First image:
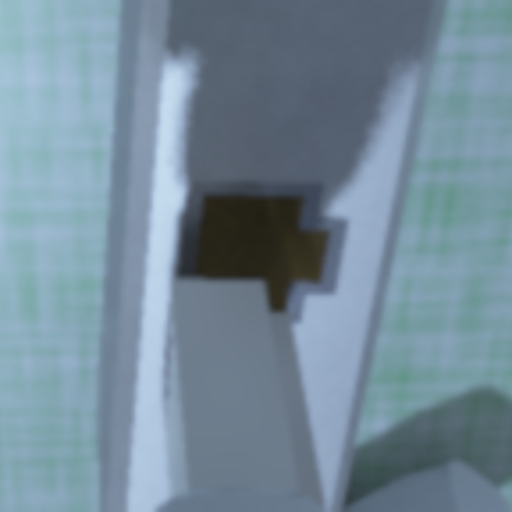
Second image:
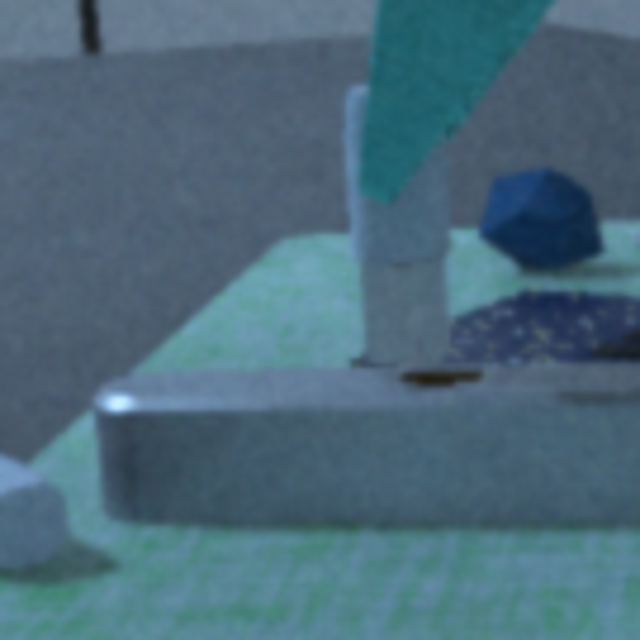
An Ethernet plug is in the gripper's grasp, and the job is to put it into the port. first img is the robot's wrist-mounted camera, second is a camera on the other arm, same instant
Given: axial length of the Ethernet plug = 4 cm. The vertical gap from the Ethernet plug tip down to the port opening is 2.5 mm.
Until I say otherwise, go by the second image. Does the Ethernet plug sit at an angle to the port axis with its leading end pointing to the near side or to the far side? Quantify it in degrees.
0 degrees

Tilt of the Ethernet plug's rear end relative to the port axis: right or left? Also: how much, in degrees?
0 degrees

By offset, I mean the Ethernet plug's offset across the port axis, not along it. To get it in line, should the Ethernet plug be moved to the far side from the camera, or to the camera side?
To the camera side, 3.3 mm.

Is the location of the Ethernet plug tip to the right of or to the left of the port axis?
left

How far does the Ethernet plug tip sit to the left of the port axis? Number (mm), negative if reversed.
4.6
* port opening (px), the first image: (245, 254)
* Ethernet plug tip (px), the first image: (210, 332)
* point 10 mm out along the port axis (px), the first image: (265, 385)
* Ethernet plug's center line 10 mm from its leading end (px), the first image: (227, 471)
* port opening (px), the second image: (441, 376)
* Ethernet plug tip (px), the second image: (409, 356)
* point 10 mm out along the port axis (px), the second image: (437, 309)
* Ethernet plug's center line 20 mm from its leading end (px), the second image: (400, 222)
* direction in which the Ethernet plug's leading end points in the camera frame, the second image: [0.06, 0.98, 0.17]
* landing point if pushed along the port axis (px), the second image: (410, 373)
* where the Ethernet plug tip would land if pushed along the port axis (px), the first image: (207, 302)

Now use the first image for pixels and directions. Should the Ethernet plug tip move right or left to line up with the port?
right

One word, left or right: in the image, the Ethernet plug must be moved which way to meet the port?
right
